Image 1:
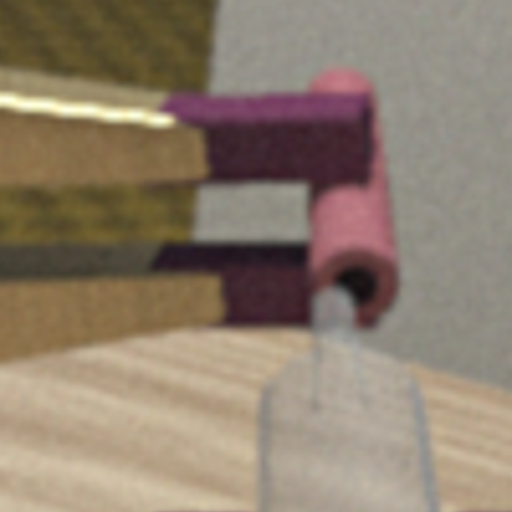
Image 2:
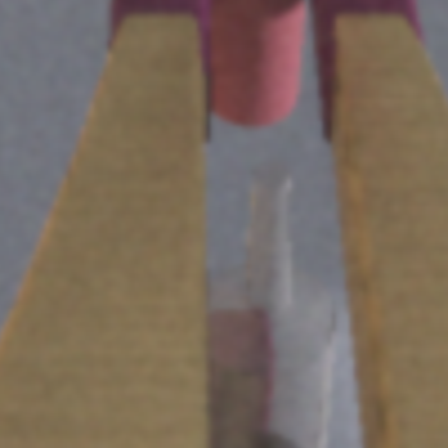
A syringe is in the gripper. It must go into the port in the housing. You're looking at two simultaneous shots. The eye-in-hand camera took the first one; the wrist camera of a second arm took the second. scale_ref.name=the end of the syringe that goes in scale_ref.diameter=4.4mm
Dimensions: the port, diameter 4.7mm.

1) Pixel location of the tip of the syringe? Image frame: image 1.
[332, 305]
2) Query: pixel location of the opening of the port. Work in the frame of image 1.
[356, 286]
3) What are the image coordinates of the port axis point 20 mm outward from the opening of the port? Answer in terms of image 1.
[364, 382]
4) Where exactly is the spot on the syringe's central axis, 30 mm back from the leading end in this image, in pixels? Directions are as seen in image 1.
[344, 458]
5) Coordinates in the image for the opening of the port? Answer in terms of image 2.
[249, 93]
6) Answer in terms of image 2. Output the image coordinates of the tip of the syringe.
[271, 173]
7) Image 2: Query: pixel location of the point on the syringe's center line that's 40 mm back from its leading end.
[262, 408]
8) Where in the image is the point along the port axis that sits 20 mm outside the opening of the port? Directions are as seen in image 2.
[240, 227]
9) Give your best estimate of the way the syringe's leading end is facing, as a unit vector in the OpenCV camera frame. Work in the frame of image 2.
[-0.01, -0.76, -0.66]
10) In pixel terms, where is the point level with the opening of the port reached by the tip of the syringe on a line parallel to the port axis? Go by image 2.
[276, 113]
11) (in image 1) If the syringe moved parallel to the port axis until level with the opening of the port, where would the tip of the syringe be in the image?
[330, 265]
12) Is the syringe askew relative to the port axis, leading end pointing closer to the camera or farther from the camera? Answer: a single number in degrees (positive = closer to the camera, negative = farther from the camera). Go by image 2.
0
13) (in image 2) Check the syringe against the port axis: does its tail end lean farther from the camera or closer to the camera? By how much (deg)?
0°
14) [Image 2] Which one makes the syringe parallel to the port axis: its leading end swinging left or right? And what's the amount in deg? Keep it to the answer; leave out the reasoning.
Right, 1°
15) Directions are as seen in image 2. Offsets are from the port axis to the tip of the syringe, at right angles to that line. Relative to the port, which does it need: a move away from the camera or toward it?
away
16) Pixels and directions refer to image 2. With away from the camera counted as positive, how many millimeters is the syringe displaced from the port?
-2.1 mm
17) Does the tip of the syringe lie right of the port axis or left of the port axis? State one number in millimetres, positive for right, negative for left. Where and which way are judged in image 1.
-2.4
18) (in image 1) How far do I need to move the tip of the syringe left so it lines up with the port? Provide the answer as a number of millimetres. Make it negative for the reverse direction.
-2.4
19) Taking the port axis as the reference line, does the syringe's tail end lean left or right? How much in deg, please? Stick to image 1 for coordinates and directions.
0°
